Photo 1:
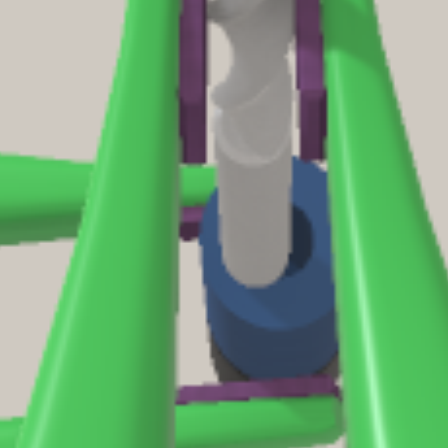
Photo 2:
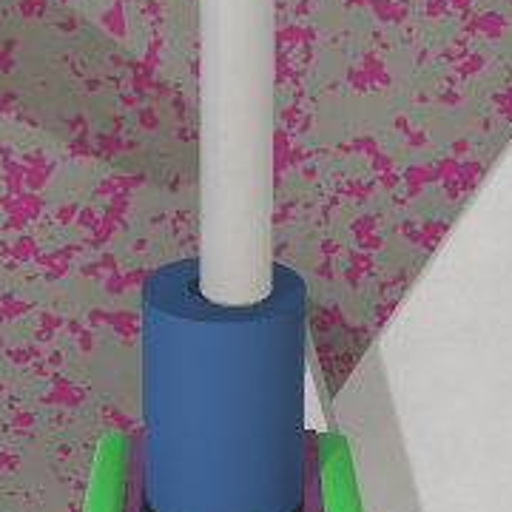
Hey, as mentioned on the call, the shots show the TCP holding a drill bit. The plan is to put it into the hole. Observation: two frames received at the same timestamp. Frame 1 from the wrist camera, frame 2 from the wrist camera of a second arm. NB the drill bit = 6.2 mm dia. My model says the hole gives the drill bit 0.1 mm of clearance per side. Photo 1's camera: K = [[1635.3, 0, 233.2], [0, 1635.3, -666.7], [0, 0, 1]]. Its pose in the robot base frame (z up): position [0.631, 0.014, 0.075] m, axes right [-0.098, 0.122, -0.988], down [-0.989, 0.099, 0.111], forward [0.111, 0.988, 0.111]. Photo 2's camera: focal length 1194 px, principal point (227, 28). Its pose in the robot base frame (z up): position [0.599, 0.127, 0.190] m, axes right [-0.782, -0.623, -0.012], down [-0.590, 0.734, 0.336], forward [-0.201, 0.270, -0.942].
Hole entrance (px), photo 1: (279, 238)
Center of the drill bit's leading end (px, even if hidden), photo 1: (255, 251)
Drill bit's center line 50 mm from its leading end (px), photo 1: (250, 37)
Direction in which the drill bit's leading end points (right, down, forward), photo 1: [0.02, 0.70, 0.71]
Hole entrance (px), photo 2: (223, 286)
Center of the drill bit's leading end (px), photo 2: (235, 295)
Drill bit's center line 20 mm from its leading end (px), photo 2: (236, 74)
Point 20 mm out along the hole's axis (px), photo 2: (224, 69)
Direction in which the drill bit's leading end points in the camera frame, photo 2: [0.00, 0.98, 0.20]
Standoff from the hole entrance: 0 mm
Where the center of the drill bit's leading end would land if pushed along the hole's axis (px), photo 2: (235, 297)
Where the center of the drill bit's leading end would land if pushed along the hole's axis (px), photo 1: (255, 251)

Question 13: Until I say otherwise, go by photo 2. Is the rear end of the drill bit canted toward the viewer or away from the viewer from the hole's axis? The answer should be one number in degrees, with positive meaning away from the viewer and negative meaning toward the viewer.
0

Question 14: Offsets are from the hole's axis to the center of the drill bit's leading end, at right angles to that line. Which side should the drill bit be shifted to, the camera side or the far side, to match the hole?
The far side, 2 mm.
